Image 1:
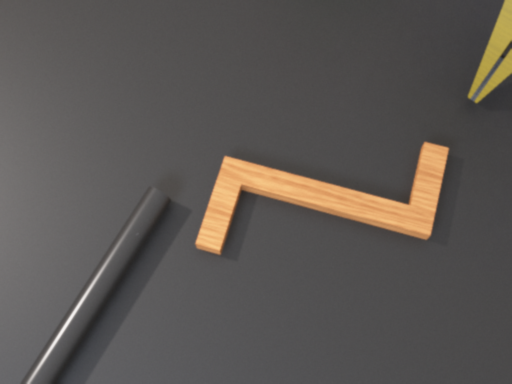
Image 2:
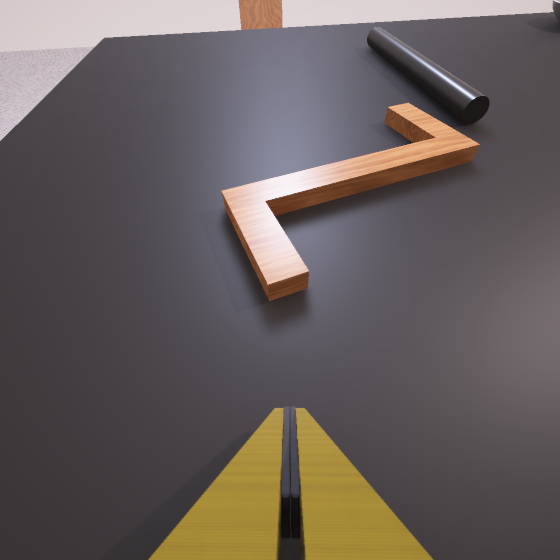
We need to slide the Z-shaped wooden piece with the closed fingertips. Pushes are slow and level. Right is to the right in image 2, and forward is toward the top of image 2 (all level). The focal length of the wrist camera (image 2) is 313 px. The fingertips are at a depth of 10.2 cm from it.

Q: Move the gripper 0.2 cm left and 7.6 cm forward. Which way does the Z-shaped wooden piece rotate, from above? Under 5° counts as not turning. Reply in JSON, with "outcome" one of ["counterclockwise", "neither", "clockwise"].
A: {"outcome": "clockwise"}
